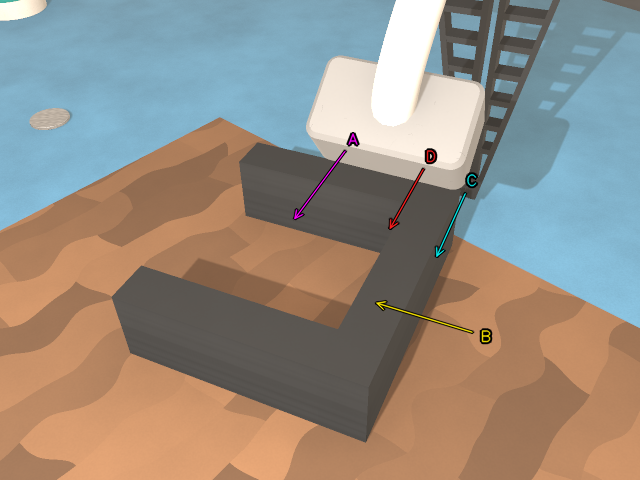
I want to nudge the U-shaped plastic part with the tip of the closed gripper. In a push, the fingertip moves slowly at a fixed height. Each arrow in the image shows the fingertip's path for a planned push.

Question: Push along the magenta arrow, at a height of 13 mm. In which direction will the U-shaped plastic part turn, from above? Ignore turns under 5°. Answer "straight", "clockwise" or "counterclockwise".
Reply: counterclockwise

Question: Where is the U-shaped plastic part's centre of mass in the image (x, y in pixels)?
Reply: (327, 275)
